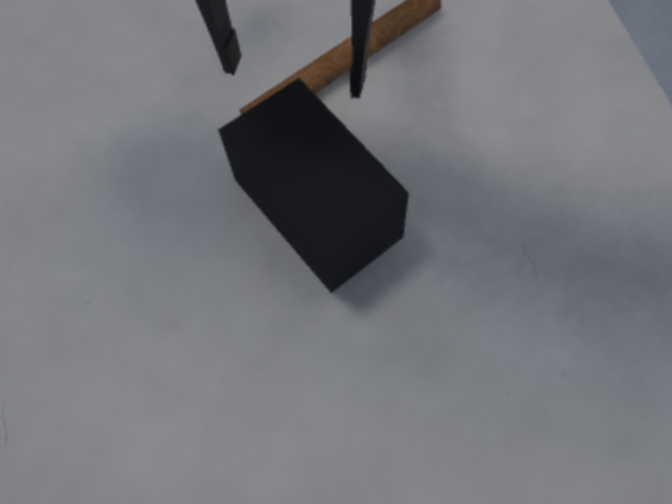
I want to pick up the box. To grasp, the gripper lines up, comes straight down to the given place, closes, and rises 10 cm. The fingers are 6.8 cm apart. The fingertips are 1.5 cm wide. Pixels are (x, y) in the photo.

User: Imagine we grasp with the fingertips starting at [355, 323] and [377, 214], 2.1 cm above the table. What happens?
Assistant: A finger hits the box on the way in.
